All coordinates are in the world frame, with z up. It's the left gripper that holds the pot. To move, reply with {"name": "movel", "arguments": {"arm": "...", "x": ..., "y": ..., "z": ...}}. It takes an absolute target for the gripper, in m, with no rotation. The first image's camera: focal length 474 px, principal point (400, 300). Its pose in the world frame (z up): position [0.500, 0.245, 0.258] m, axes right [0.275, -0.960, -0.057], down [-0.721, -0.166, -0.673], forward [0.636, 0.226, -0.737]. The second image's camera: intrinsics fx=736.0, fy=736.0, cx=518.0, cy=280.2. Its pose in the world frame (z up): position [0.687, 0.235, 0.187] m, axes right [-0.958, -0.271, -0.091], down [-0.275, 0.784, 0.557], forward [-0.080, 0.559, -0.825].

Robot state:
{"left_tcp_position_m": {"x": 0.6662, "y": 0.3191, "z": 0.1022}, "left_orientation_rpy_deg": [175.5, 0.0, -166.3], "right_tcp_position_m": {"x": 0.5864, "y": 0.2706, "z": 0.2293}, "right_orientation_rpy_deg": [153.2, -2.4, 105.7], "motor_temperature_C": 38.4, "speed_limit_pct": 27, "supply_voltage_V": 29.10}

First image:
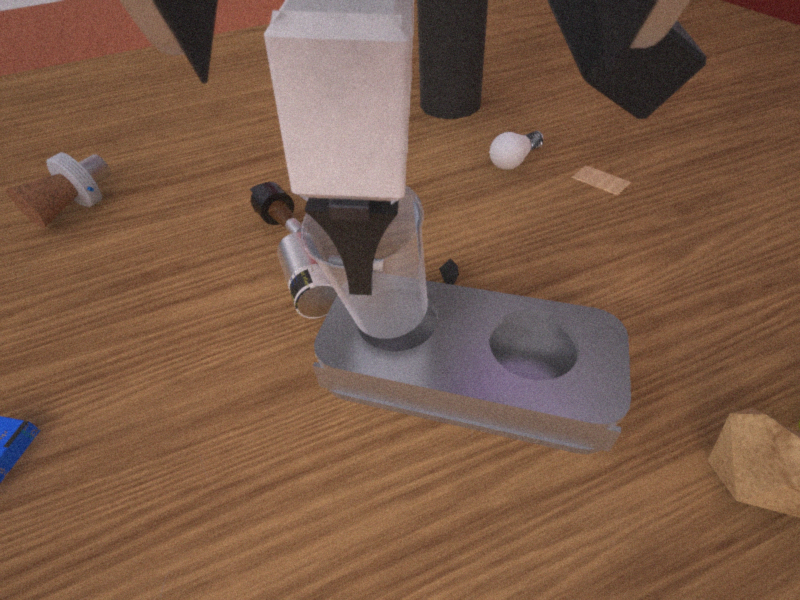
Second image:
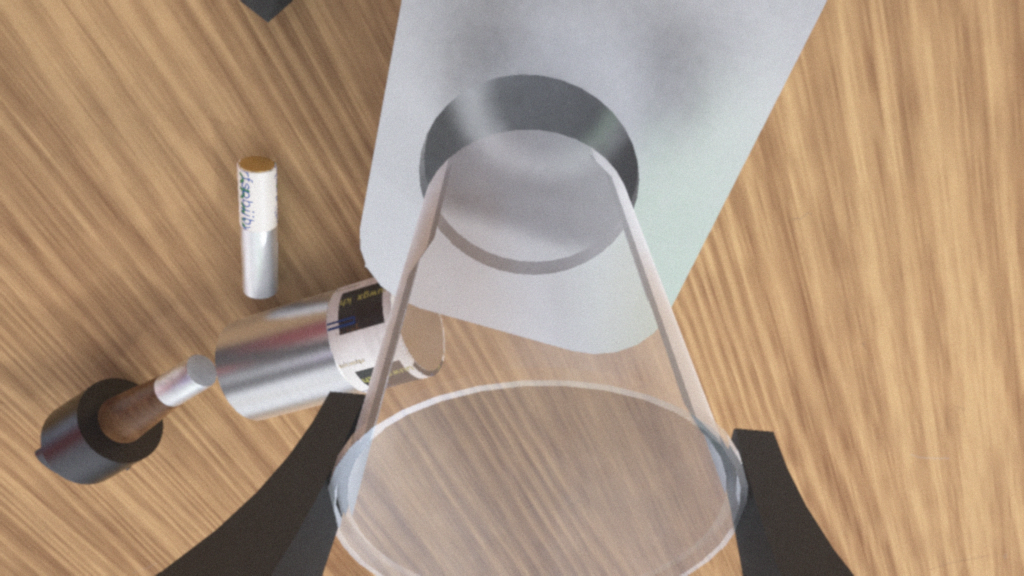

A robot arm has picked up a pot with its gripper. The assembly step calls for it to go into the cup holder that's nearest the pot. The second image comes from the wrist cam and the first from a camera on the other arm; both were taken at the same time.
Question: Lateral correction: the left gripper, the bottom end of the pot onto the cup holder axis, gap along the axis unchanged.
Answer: {"name": "movel", "arguments": {"arm": "left", "x": 0.6677, "y": 0.3159, "z": 0.1022}}
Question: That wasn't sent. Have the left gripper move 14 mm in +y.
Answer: {"name": "movel", "arguments": {"arm": "left", "x": 0.6662, "y": 0.3331, "z": 0.1022}}
